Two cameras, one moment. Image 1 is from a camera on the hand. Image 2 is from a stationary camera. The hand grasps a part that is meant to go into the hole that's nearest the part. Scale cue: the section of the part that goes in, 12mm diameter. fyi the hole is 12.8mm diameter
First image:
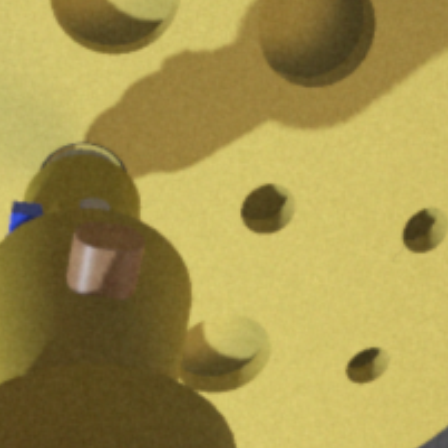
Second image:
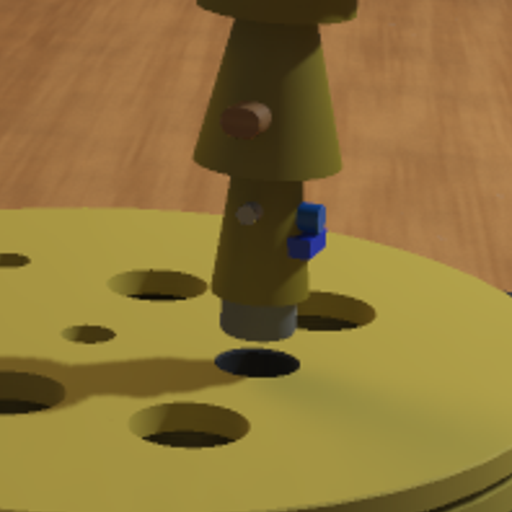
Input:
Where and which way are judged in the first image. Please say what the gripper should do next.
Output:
Shift the part 3.2 mm away from the camera. Then push it straight in.
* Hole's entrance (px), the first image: [82, 185]
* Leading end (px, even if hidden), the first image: [81, 186]
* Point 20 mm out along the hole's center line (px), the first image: [86, 257]
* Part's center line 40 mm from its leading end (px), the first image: [86, 382]
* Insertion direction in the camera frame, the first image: [-0.02, -0.47, 0.88]
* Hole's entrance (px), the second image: [257, 362]
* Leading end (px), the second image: [257, 329]
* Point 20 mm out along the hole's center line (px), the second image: [263, 243]
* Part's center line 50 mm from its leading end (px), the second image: [276, 16]
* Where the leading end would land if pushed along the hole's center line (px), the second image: [255, 369]
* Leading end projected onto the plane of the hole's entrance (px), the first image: [80, 165]
